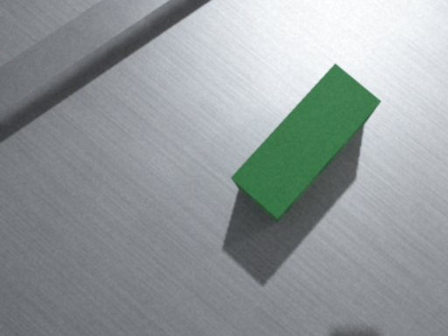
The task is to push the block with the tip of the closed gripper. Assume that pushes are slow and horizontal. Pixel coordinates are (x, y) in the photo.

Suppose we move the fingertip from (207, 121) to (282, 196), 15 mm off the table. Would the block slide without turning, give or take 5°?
No.
